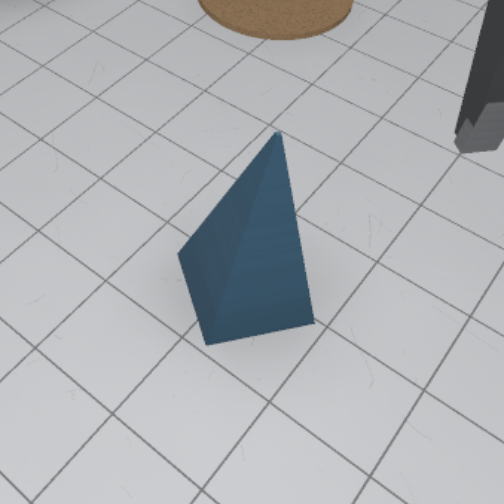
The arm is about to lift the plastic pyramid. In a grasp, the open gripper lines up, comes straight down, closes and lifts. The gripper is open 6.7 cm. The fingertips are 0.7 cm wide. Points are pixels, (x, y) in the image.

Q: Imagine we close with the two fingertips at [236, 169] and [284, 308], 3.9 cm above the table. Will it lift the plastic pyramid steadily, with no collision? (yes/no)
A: yes
